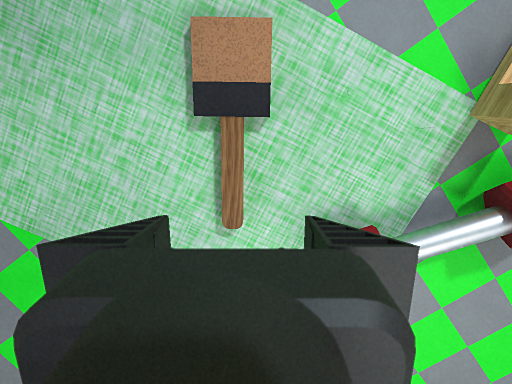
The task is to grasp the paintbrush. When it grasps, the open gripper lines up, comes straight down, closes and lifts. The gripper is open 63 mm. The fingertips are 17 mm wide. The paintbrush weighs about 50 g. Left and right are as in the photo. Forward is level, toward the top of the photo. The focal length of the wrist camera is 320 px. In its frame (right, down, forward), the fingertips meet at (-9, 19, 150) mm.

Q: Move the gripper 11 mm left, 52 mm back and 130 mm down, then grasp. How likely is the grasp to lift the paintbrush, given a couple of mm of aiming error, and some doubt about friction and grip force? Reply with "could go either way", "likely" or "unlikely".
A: could go either way

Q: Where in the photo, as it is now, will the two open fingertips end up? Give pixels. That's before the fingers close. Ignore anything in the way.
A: (200, 228) and (269, 228)
